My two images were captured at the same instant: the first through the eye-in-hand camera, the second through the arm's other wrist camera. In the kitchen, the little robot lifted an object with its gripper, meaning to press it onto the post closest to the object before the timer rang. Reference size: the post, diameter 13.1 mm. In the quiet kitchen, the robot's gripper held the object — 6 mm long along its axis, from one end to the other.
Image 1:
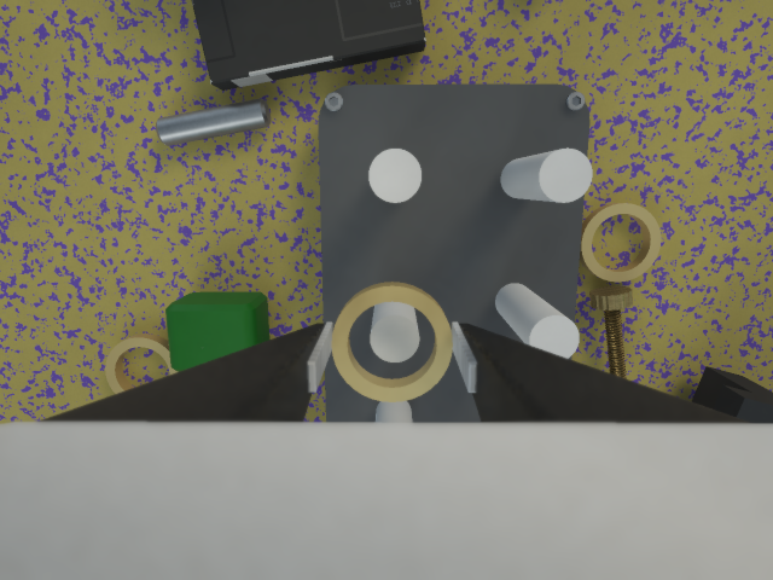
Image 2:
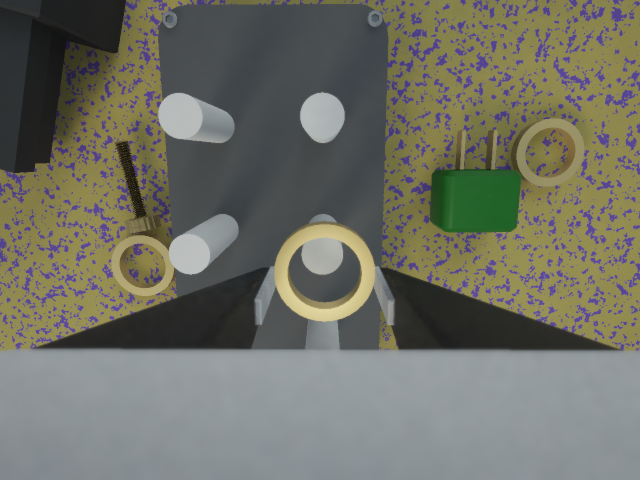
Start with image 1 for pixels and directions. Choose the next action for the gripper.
It's lined up and straight, so slide it straight on.
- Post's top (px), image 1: (394, 339)
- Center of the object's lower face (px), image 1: (392, 338)
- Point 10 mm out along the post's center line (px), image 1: (395, 351)
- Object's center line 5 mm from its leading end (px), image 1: (392, 344)
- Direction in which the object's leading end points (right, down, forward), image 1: [0.01, -0.19, 0.98]
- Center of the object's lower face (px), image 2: (324, 268)
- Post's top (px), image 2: (322, 254)
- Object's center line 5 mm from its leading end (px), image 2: (324, 273)
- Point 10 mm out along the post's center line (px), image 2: (322, 262)
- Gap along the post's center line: 7.6 mm
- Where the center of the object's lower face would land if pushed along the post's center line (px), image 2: (324, 262)
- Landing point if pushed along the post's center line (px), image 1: (392, 330)
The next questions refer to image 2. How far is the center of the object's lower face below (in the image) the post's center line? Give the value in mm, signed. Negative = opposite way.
2.4
